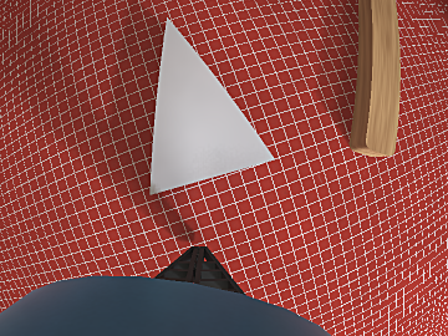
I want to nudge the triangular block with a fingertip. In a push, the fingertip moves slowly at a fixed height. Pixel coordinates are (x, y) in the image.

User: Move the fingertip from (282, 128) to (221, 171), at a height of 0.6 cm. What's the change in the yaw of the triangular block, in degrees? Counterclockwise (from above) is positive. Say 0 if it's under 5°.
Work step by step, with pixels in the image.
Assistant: In the image, it goes mostly left.
The center of mass is at (196, 120).
The push's line passes below the center of mass.
Pushing left, below the center of mass, turns it clockwise.
Answer: -35
